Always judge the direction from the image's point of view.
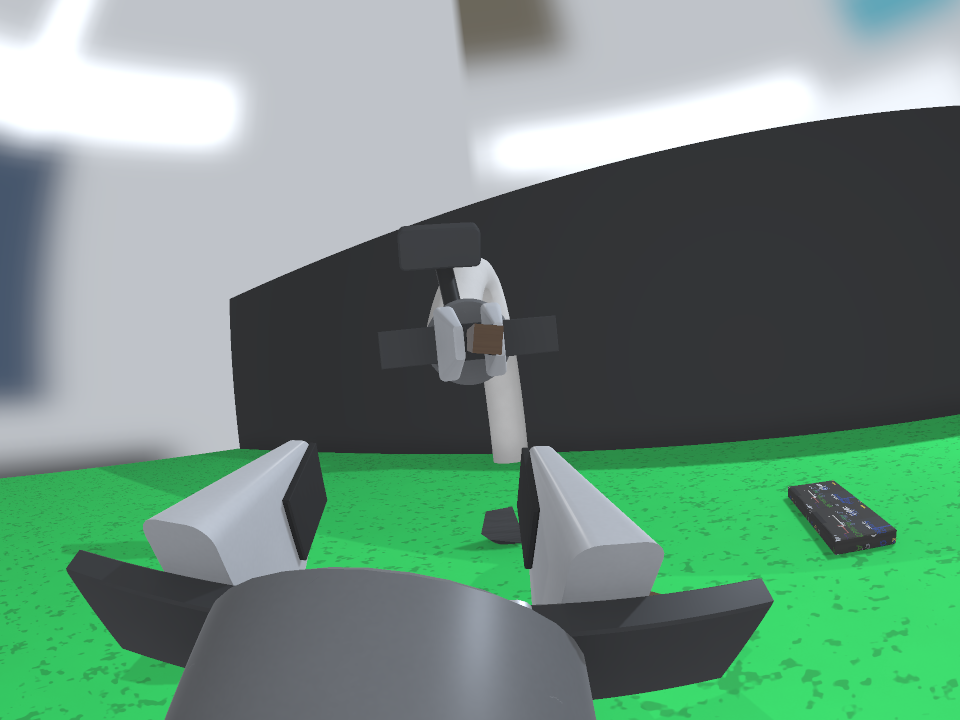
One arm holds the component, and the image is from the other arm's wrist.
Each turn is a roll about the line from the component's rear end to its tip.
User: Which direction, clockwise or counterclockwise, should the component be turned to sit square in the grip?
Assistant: Counterclockwise

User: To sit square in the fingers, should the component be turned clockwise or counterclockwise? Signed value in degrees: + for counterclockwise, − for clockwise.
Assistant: 10

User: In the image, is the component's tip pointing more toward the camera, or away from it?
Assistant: Toward
